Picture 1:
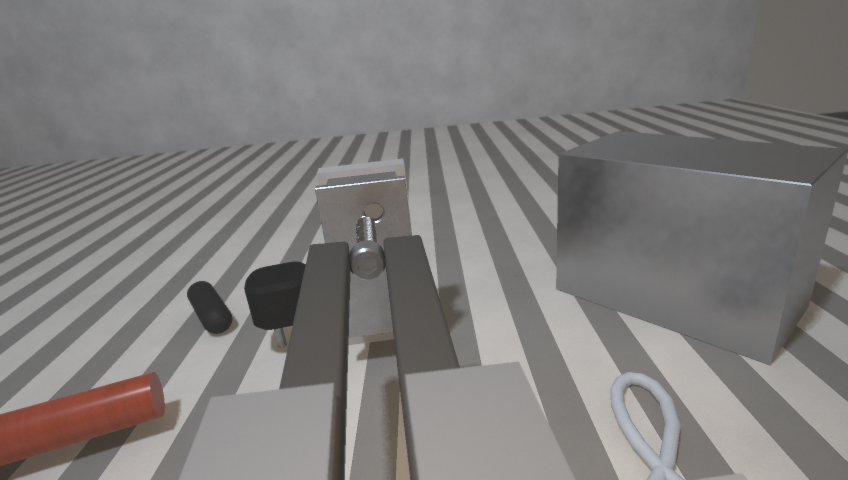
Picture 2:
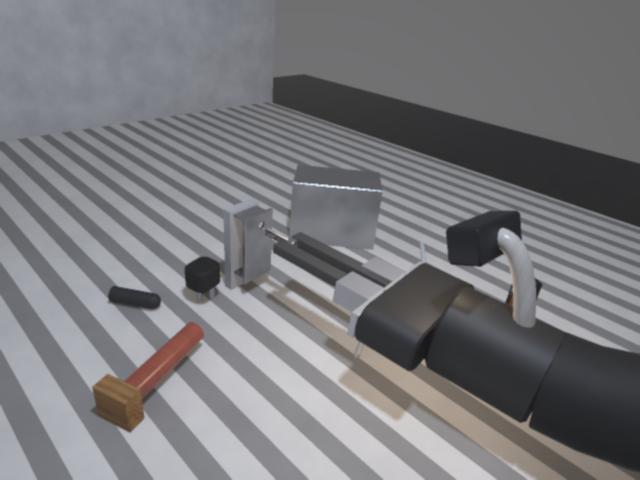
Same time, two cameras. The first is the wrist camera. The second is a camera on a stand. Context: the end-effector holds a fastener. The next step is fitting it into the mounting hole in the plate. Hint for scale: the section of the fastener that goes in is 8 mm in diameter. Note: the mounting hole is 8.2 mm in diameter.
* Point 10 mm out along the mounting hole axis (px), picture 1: x=373, y=220
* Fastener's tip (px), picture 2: x=266, y=231
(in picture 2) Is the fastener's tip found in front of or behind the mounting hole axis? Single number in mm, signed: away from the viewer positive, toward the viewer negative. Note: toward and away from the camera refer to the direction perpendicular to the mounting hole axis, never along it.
-2
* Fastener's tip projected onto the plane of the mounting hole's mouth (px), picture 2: x=259, y=227
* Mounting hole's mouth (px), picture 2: x=262, y=225
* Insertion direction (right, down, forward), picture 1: [-0.10, -0.38, 0.92]
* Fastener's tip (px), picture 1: x=365, y=224
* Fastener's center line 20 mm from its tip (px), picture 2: x=281, y=239
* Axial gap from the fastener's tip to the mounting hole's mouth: 10 mm
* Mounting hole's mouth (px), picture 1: x=373, y=212
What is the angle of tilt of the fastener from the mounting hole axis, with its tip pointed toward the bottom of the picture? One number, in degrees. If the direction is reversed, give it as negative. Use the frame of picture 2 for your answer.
-1
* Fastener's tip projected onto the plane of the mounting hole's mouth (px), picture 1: x=366, y=216
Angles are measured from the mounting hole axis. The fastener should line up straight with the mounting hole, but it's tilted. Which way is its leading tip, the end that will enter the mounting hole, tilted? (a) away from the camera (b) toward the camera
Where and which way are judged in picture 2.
b
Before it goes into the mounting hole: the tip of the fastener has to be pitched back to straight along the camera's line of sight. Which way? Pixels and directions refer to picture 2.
Away from the lens
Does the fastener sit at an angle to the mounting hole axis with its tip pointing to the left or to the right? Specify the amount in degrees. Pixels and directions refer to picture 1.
Left, 1 deg
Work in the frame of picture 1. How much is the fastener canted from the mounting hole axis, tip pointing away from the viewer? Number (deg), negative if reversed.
-2
